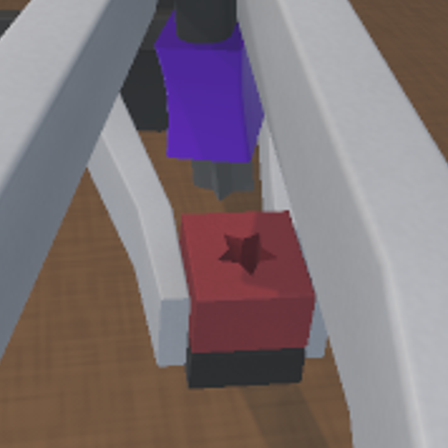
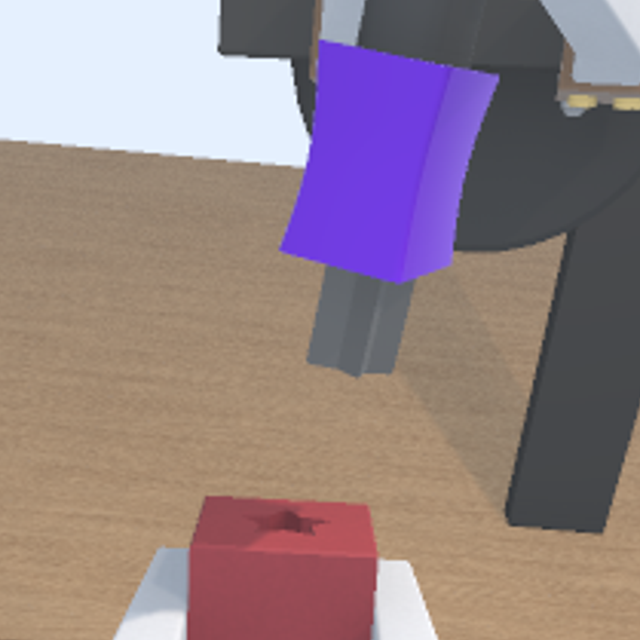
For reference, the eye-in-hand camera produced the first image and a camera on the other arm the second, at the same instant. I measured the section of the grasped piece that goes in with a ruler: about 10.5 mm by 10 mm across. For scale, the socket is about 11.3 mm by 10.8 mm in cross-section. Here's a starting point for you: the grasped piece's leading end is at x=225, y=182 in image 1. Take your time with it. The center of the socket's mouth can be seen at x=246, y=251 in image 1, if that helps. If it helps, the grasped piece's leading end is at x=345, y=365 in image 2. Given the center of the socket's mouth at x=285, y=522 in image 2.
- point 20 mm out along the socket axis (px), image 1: x=257, y=166
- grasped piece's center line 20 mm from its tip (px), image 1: x=217, y=82
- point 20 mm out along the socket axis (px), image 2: x=295, y=351
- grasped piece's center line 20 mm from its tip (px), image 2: x=386, y=181
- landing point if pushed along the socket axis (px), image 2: x=333, y=519
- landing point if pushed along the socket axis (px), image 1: x=216, y=262
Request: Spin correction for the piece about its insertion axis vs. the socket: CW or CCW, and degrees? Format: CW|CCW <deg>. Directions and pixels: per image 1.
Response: CCW 21
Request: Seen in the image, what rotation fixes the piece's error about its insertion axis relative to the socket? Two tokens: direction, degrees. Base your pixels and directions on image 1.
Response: anticlockwise 21
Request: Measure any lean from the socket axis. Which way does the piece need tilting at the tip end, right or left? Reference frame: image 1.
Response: Left
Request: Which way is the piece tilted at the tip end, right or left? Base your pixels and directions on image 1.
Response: Right
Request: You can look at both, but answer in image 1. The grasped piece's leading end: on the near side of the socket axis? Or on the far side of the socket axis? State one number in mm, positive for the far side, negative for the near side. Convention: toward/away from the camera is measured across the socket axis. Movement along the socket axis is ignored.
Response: -3.7
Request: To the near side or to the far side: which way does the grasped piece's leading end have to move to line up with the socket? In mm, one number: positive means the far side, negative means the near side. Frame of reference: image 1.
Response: 3.7
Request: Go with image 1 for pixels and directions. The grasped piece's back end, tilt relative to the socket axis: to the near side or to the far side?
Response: far side
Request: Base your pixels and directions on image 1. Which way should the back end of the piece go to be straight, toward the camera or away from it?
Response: Toward the camera, by 3°.
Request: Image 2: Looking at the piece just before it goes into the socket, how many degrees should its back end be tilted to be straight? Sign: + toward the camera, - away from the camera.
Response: -5°
